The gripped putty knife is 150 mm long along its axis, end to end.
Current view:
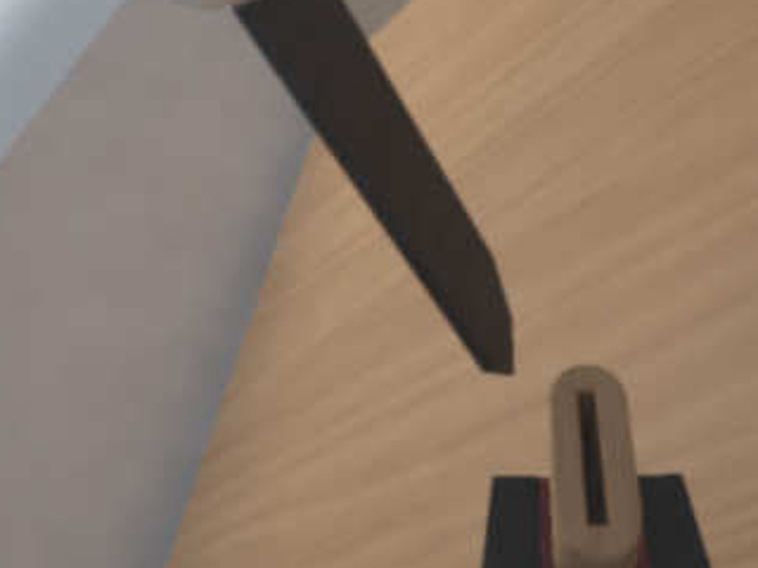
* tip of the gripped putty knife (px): x=510, y=346
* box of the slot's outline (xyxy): [577, 390, 608, 524]
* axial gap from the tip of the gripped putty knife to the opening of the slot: 11.5 mm
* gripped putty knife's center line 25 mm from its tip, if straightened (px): x=505, y=209
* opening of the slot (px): x=591, y=452
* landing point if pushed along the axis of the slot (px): x=512, y=396
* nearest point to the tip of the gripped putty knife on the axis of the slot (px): x=595, y=402

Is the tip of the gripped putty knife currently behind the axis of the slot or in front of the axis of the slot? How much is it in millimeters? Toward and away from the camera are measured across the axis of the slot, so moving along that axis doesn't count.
behind, 7.7 mm

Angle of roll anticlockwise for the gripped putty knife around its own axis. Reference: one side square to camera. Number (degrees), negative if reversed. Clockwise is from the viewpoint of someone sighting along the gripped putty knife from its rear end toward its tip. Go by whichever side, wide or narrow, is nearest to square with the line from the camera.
-25.2

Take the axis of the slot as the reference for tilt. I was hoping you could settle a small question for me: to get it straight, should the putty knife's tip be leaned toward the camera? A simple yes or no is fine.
Yes

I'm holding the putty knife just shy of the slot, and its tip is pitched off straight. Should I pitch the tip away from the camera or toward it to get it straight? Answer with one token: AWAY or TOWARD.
TOWARD
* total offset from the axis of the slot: 13.2 mm
